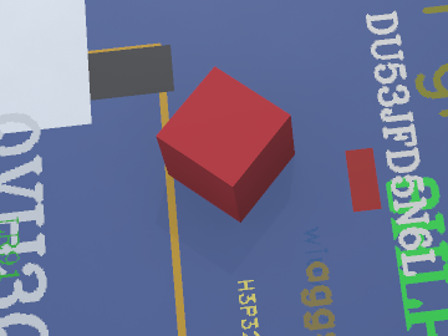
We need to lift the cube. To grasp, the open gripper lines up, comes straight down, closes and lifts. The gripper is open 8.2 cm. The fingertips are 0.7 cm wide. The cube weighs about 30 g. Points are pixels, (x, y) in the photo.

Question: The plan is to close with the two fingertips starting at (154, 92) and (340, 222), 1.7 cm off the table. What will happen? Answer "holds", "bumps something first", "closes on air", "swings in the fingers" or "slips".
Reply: holds
